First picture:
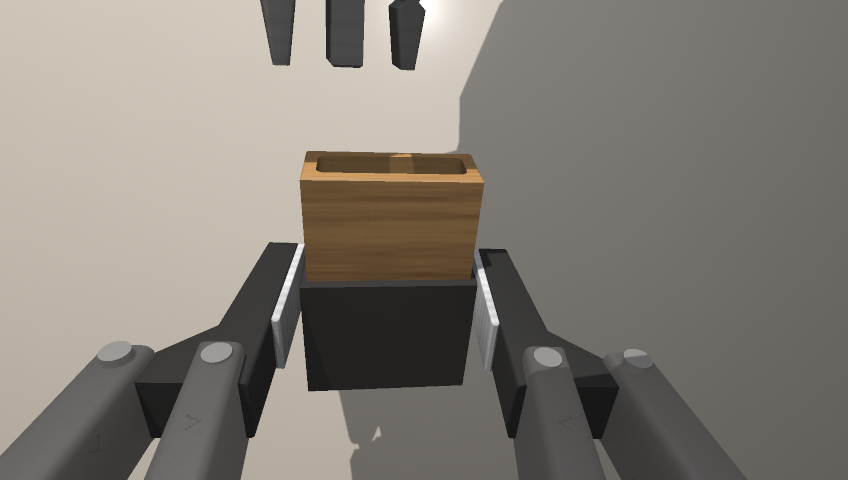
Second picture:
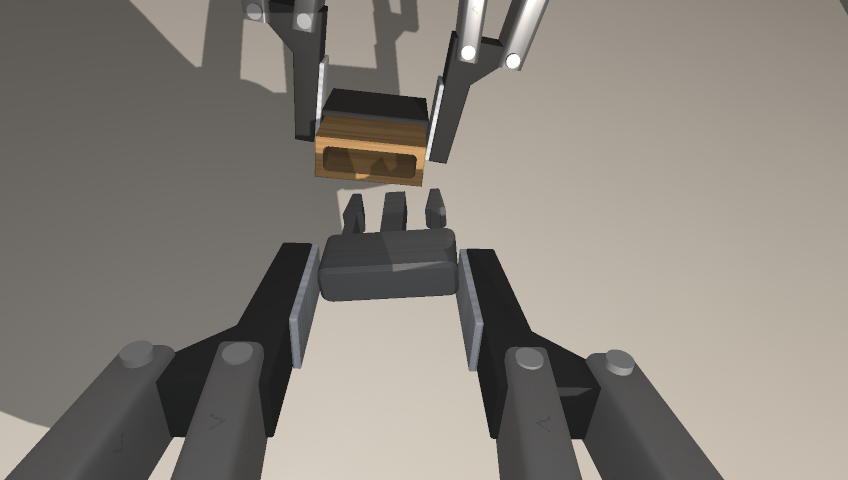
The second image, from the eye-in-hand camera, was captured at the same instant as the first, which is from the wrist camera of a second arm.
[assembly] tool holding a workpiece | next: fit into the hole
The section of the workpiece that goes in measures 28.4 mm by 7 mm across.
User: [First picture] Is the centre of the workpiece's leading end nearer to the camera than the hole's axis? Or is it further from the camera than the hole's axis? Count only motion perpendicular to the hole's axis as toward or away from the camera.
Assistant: further
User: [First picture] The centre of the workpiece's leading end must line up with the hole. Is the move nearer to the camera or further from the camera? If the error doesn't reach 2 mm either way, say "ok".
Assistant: nearer
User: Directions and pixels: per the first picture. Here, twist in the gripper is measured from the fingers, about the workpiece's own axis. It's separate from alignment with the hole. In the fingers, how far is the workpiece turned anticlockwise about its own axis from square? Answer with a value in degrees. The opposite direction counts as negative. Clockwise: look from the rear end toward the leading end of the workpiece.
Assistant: 8
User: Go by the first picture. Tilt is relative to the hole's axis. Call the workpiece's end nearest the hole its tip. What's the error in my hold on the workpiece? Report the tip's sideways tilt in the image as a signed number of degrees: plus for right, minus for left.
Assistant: -2°
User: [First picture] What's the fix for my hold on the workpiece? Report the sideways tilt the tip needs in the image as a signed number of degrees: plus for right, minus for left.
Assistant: 2°
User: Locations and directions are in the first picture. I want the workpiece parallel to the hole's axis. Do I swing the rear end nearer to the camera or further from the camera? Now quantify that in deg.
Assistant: 4° nearer
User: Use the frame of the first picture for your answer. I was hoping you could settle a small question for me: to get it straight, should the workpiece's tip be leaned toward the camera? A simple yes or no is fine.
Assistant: No
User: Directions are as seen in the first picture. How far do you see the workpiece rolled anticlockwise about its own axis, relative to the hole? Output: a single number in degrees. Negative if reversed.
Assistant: 11
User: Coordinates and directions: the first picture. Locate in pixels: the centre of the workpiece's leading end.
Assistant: (344, 64)
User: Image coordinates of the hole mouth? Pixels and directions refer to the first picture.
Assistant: (392, 164)
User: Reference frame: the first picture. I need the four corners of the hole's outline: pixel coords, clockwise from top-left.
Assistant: (318, 155), (461, 158), (468, 174), (315, 172)
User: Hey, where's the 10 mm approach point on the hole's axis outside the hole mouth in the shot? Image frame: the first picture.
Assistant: (394, 116)
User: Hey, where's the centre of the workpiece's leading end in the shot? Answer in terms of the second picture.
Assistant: (396, 201)
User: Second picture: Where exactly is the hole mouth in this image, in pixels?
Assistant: (369, 162)
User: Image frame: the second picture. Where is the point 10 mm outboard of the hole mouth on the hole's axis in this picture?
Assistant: (367, 175)
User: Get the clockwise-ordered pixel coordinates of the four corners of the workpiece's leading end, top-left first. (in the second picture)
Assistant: (351, 193), (439, 188), (440, 209), (355, 214)
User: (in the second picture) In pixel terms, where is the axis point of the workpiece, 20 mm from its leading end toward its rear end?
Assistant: (392, 239)
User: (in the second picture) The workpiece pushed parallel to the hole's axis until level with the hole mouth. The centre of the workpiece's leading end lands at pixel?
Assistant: (397, 177)
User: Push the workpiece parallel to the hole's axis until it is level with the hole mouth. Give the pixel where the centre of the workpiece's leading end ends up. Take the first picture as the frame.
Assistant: (345, 156)
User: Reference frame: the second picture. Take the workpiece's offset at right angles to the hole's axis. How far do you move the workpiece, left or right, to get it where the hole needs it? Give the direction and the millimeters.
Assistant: 9.4 mm left
